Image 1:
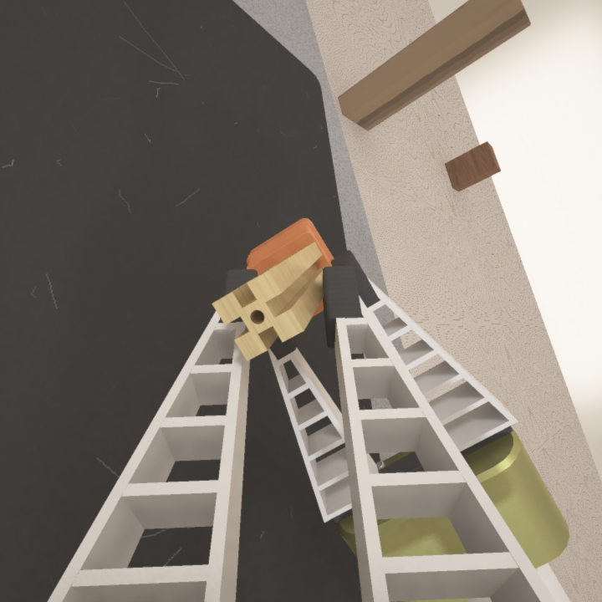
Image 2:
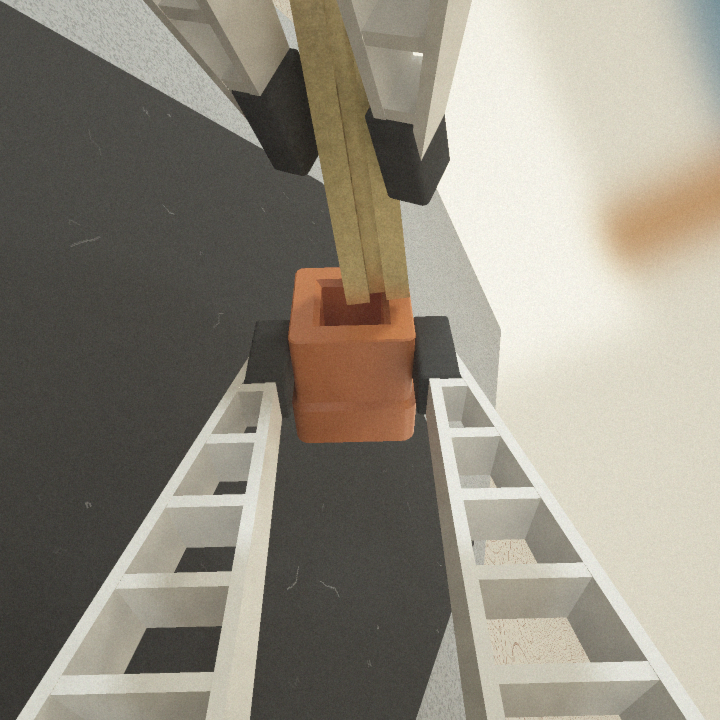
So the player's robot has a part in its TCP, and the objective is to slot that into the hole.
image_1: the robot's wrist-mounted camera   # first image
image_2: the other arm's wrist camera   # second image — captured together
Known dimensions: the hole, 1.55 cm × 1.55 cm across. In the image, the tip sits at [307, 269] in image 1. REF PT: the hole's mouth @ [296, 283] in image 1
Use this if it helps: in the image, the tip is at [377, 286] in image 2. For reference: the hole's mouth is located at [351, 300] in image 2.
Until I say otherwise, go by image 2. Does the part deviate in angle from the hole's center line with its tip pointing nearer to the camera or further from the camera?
Nearer

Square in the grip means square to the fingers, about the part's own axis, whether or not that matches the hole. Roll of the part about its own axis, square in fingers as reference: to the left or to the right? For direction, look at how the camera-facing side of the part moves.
Right

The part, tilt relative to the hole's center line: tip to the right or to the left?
Right

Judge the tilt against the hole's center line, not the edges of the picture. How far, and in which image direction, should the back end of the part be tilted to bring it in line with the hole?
7° to the right

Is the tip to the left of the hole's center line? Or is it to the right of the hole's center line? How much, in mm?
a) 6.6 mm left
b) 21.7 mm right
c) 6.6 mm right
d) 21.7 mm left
c

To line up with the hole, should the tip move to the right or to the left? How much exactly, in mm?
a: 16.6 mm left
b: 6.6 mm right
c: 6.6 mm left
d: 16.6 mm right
c

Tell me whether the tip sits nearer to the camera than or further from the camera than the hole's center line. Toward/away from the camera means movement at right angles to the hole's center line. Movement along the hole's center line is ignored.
Further
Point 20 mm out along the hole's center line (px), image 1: [296, 297]
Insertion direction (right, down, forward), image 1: [-0.02, -0.28, 0.96]
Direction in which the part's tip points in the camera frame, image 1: [0.17, -0.21, 0.96]
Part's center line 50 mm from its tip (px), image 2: [344, 57]
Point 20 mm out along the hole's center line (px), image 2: [348, 229]
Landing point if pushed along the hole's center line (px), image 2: [377, 293]
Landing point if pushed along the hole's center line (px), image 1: [307, 268]

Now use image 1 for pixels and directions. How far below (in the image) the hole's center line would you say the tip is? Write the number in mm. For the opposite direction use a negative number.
-5.8

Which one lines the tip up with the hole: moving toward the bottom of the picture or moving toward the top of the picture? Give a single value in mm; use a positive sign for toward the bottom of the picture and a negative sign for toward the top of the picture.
5.8

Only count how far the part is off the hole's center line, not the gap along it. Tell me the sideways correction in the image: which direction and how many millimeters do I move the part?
Left, 4.2 mm

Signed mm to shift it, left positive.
4.2 mm
